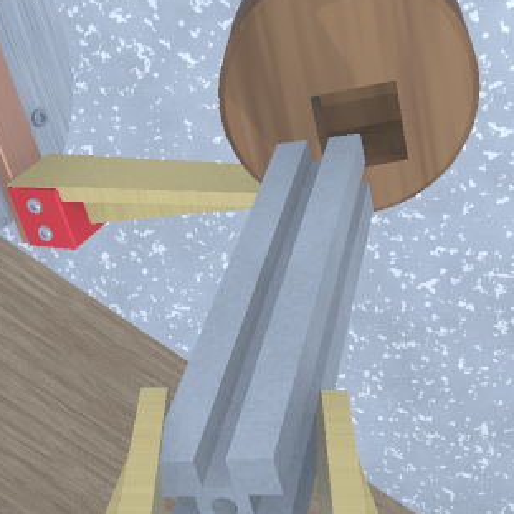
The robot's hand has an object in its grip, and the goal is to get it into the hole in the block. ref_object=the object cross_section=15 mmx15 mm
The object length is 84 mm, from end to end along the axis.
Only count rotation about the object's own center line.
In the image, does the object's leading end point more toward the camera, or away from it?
away
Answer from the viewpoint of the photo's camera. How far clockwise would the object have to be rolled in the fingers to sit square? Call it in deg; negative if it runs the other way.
14
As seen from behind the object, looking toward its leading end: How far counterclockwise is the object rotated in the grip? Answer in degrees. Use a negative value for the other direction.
14
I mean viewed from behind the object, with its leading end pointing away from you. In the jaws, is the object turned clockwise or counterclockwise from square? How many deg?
14° counterclockwise
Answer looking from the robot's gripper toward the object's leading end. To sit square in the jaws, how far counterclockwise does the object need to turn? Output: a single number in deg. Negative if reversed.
-14
